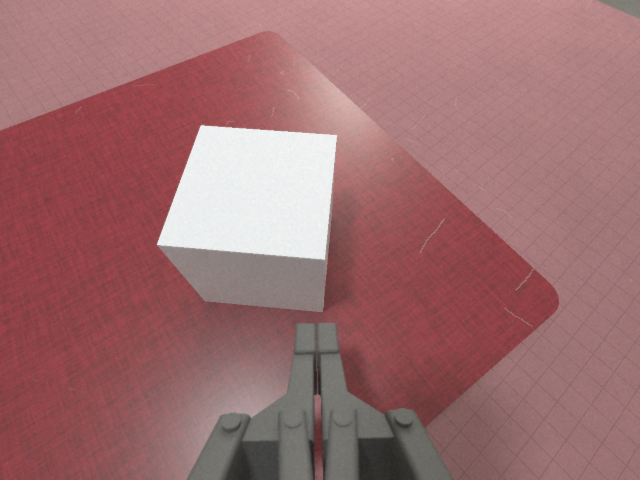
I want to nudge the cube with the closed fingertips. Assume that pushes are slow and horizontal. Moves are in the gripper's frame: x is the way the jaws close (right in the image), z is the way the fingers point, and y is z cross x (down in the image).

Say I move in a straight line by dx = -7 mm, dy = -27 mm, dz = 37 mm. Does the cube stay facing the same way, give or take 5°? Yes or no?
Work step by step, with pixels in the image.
The push goes from (316, 344) to (297, 235).
In the image, it goes mostly up.
The center of mass is at (265, 224). Projected to the push's height, it's at (259, 201).
The push's line passes right of the center of mass.
Pushing up, right of the center of mass, turns it counterclockwise.
Answer: No
